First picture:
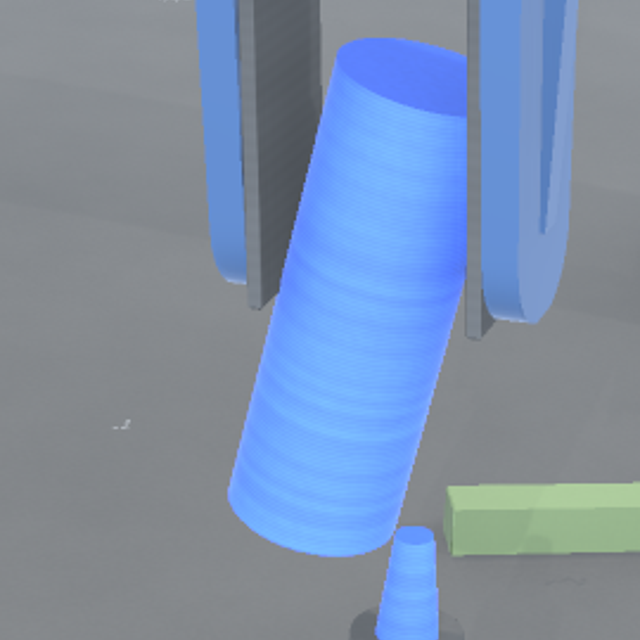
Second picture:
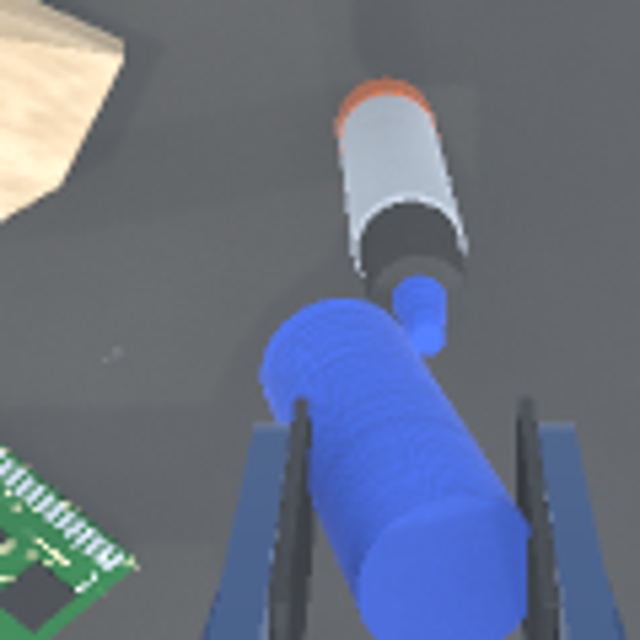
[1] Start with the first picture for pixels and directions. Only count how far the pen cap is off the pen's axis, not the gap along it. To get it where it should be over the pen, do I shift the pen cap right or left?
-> right
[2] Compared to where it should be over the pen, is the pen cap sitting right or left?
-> left
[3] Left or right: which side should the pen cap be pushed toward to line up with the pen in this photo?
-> right
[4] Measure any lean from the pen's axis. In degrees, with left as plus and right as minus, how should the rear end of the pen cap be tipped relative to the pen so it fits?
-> +9.9°
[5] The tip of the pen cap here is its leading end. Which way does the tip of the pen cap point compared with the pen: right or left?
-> Left
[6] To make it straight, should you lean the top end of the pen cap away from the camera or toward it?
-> away
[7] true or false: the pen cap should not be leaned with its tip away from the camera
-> true
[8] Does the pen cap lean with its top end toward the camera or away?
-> toward
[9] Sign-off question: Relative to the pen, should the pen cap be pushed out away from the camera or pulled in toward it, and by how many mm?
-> In toward the camera, 1.0 mm
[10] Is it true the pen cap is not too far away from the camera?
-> No
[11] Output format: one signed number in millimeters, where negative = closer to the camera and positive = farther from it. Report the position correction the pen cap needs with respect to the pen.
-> -1.0
